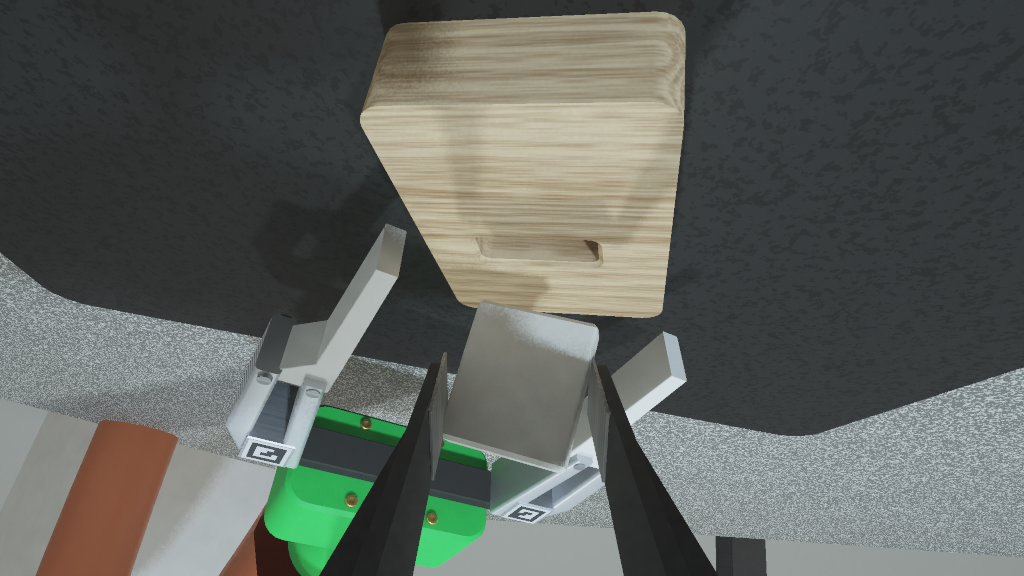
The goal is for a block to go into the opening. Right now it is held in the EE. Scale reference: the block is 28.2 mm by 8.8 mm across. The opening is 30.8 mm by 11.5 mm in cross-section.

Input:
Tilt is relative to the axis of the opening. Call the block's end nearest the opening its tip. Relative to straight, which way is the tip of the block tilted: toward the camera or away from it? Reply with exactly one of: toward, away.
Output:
toward
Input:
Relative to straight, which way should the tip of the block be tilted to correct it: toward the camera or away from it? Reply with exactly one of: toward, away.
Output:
away
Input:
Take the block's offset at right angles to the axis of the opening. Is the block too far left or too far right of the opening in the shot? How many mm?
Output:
Right, 2.9 mm
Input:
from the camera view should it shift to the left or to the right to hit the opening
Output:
to the left
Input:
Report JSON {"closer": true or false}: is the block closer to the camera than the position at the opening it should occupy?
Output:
{"closer": true}
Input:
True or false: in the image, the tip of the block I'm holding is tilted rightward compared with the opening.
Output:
True
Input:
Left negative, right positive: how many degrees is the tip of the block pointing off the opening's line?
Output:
8°
